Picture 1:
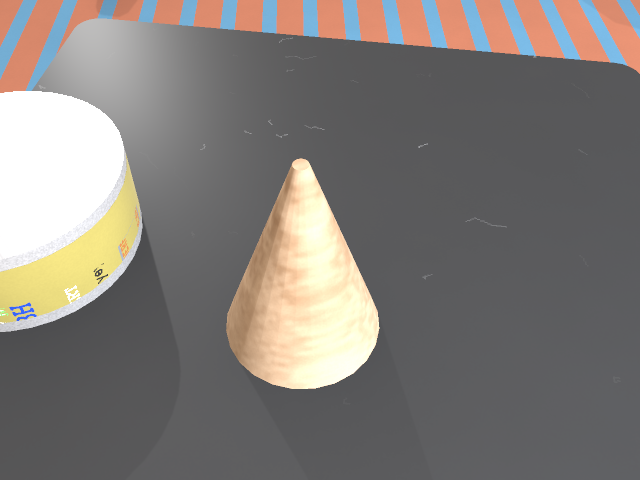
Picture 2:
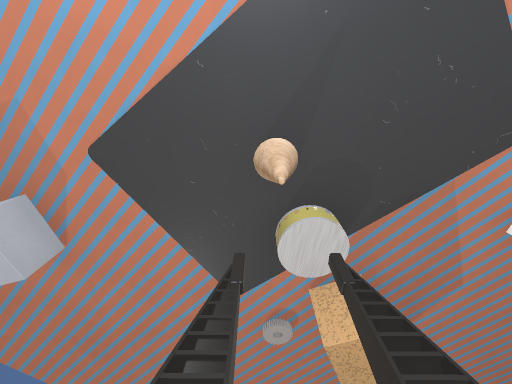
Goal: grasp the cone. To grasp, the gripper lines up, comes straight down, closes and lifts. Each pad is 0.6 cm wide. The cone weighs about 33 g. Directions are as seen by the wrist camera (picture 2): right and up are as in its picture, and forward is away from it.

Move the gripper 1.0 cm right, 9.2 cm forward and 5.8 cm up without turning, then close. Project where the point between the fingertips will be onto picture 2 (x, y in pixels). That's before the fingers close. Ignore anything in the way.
(284, 172)

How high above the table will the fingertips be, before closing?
4.3 cm

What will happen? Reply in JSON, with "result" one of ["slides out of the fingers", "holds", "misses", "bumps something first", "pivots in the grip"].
{"result": "holds"}

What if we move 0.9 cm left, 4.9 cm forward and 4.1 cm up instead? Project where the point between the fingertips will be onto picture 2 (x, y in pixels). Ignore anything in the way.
(267, 189)

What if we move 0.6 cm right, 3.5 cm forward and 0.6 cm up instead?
(288, 236)
